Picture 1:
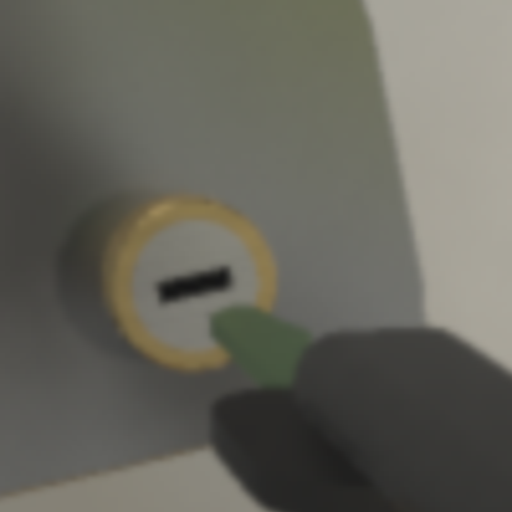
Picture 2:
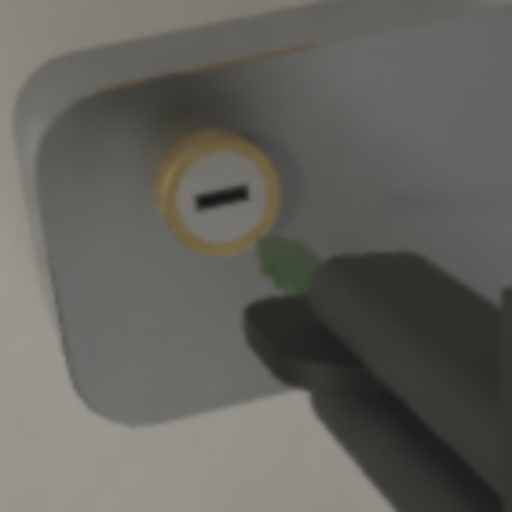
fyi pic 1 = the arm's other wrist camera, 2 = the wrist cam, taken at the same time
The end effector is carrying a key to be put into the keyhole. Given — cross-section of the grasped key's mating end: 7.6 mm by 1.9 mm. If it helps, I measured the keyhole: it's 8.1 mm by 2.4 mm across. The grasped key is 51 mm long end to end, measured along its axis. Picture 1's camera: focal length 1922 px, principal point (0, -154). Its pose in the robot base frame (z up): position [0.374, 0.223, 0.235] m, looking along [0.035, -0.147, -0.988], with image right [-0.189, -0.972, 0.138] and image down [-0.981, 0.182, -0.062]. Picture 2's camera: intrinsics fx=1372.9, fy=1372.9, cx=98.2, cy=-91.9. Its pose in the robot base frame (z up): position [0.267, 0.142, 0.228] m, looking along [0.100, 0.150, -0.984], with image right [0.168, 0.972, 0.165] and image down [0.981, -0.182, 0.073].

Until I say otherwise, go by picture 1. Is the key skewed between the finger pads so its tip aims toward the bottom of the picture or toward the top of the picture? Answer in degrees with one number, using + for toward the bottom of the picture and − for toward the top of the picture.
0
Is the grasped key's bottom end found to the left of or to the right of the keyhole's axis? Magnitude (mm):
0.6 mm left
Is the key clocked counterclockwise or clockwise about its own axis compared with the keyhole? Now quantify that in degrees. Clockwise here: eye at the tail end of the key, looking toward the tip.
10 degrees clockwise
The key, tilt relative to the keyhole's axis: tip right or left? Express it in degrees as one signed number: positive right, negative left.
-1
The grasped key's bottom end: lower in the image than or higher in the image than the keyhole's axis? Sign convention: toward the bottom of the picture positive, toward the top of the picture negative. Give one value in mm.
-0.5
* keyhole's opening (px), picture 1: (194, 285)
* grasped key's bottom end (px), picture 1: (239, 315)
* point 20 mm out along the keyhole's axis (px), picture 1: (245, 319)
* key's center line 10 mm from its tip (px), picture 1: (270, 342)
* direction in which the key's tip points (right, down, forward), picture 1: [-0.15, -0.01, 0.99]
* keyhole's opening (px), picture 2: (222, 197)
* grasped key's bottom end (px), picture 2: (265, 243)
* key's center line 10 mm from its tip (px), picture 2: (287, 263)
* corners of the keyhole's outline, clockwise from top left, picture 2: (194, 195), (247, 183), (250, 199), (196, 211)
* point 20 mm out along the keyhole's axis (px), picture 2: (260, 239)
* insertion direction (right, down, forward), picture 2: [-0.17, -0.07, 0.98]
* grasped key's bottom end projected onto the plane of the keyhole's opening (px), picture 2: (226, 200)
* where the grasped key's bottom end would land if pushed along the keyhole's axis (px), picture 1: (189, 280)
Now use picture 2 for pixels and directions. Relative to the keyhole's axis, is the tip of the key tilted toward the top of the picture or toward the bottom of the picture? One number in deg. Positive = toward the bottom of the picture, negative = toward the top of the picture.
+4
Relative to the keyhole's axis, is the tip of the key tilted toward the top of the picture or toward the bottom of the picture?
down
